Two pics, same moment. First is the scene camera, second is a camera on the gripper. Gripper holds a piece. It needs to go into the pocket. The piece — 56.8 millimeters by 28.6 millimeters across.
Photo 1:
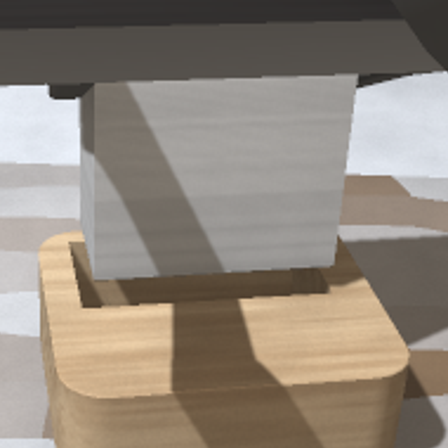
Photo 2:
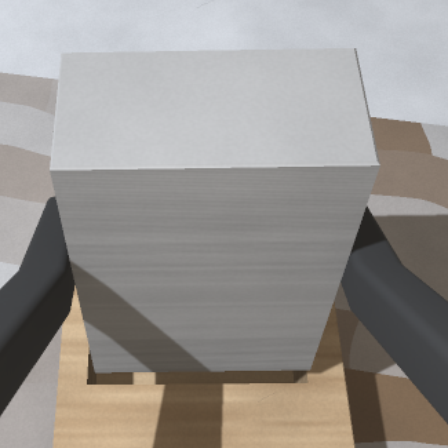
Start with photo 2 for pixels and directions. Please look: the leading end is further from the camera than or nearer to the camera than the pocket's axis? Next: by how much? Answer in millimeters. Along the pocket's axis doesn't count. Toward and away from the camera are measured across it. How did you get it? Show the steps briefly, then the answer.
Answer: Photo 2: leading end at (200, 323), pocket at (195, 330)
Photo 1: leading end at (203, 245), pocket at (196, 266)
Let g be the gap along the axis, d the offset away from photo 2's camera, and s the offset to the right in photo 2
s ≈ 1.3 mm
In photo 2 it looks 2.1 mm out along the axis: 0.44 g + 0.9 d - 0.01 s = 2.1
In photo 1 it looks 5.3 mm out along the axis: 0.87 g + 0.49 d + 0.08 s = 5.3
Solving: g = 6.4 mm, d = -0.8 mm
=> 0.8 mm nearer
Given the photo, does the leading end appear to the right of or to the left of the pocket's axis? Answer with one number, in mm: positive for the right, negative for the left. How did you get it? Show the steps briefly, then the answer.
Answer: Leading end at (200, 323), pocket at (195, 330)
Gap along the axis ≈ 6.5 mm
Pushed straight in, it lands at (200, 333)
Its miss has a component of 4.5 px to the right
Scale that way ≈ 3.55 px/mm
Offset = 4.5 / 3.55 = 1.3 mm
=> +1.3
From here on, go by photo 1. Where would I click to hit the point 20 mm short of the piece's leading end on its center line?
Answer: (207, 169)
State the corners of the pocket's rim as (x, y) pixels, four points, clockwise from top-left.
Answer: (68, 242), (297, 229), (332, 293), (82, 308)
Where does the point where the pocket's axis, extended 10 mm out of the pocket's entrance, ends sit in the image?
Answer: (198, 230)
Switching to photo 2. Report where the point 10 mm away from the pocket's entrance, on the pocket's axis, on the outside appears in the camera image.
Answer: (196, 314)
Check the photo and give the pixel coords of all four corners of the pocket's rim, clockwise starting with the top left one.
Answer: (92, 282), (296, 280), (308, 383), (86, 384)
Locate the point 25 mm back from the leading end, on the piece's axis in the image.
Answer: (202, 278)
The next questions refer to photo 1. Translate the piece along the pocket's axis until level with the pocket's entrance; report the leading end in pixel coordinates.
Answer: (202, 268)
